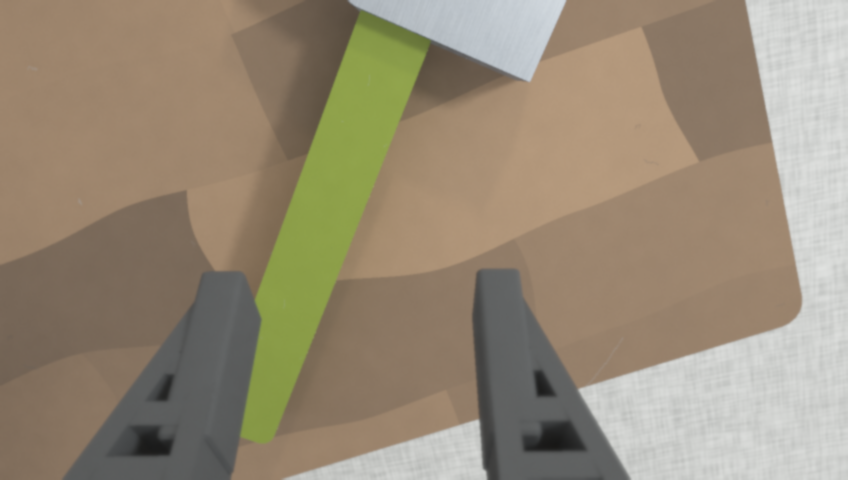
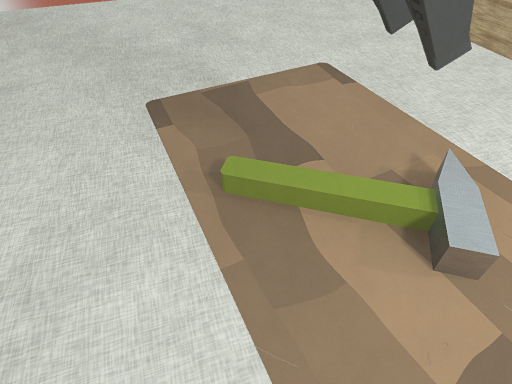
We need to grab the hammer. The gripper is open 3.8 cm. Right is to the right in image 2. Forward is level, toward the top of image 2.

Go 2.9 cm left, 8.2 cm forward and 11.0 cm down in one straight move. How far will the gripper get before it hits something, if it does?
All the way
